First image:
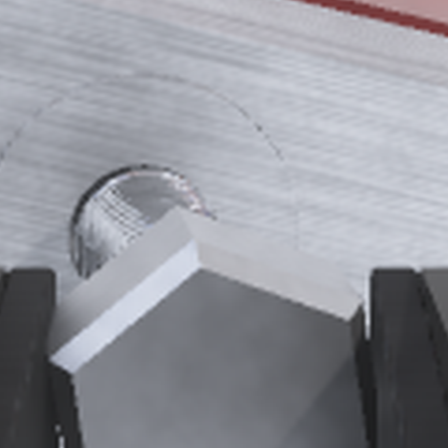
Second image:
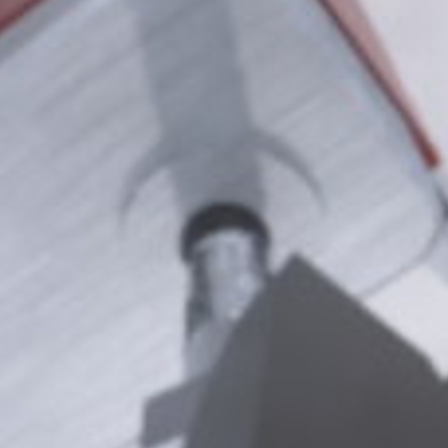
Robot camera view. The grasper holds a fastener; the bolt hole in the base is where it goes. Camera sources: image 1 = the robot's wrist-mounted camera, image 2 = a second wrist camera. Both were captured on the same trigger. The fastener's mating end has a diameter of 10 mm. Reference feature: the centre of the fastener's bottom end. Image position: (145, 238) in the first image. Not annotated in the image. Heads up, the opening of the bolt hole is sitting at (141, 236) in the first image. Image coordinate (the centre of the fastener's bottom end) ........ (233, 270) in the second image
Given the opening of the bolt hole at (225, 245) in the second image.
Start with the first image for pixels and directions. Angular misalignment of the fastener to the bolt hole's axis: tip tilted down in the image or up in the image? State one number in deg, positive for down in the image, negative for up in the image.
1
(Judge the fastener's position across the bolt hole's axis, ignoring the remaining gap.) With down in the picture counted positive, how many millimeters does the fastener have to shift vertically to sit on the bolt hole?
1.0 mm
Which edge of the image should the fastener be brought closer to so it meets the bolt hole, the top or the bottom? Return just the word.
bottom
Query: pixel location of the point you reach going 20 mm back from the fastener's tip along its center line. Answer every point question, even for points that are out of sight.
(180, 320)
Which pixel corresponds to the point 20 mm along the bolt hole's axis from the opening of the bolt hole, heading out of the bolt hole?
(157, 320)
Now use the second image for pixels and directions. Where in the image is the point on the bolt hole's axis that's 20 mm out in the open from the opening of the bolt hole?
(229, 338)
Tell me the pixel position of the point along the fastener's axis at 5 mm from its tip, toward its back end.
(233, 294)
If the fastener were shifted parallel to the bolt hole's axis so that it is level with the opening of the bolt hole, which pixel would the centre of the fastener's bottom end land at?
(232, 251)
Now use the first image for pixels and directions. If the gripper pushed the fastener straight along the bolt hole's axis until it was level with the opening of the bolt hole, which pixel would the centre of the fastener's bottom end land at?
(142, 222)
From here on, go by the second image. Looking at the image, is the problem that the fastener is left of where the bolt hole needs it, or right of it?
It's right of it.
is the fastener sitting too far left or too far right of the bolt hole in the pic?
too far right
